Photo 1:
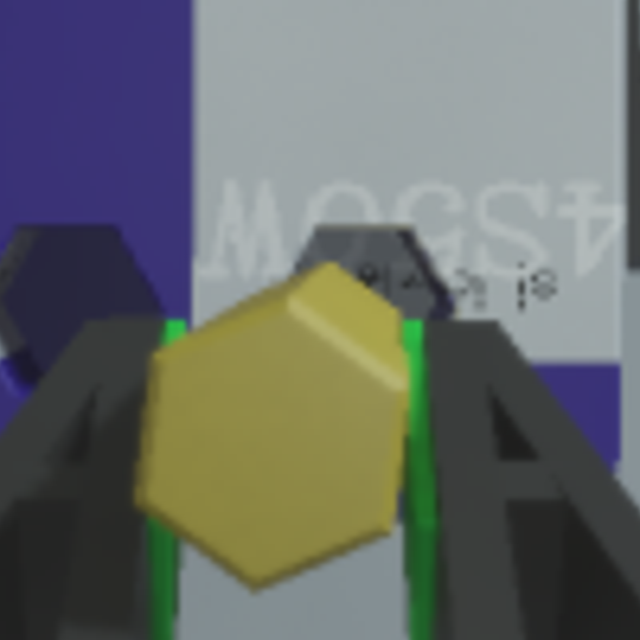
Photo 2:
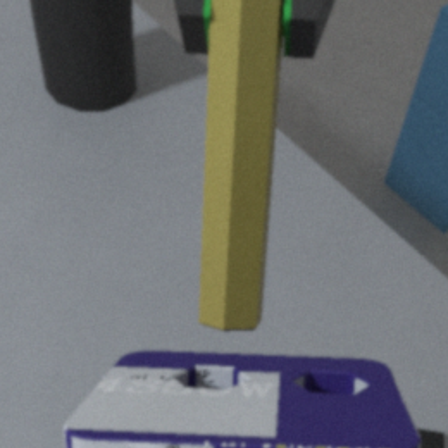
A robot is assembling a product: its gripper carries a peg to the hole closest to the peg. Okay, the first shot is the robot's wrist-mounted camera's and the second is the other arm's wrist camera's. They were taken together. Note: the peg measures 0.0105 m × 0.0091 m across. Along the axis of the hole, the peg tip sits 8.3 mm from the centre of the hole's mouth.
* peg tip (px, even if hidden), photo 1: [320, 345]
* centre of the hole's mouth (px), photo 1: [362, 310]
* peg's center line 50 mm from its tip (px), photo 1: [288, 410]
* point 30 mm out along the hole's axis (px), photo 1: [385, 333]
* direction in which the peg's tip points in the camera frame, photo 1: [-0.01, 0.01, 1.00]
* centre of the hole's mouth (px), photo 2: [210, 377]
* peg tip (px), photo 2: [230, 324]
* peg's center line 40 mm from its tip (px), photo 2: [246, 35]
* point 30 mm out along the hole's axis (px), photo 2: [210, 178]
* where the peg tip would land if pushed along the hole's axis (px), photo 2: [230, 374]
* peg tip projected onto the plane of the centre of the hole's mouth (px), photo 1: [317, 338]
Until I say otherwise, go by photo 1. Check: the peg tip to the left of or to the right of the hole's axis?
left
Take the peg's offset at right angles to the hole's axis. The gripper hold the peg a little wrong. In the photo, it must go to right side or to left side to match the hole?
Right side
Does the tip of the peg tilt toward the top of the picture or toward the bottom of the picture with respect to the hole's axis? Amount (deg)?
0 degrees
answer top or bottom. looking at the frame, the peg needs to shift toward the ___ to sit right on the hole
top
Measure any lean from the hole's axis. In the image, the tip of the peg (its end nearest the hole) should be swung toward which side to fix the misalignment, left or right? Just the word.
left
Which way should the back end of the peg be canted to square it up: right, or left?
It should be canted right.
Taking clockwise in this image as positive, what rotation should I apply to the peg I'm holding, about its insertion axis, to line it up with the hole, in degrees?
+24°
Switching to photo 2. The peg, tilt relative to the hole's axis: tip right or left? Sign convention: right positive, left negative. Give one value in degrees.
-3
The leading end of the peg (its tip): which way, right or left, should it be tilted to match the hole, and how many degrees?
Right, 3°
